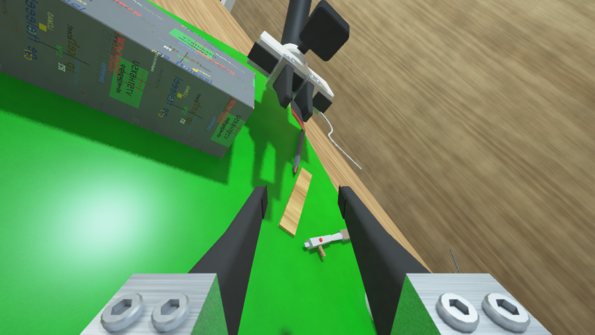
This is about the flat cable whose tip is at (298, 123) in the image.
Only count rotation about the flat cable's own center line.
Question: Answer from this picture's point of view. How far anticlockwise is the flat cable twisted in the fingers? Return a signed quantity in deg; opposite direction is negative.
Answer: -20.0

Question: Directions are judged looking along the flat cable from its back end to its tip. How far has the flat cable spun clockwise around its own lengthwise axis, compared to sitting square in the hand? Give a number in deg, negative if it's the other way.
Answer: -20.0

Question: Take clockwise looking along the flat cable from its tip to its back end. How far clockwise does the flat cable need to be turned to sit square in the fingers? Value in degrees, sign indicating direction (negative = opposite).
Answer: -20.0
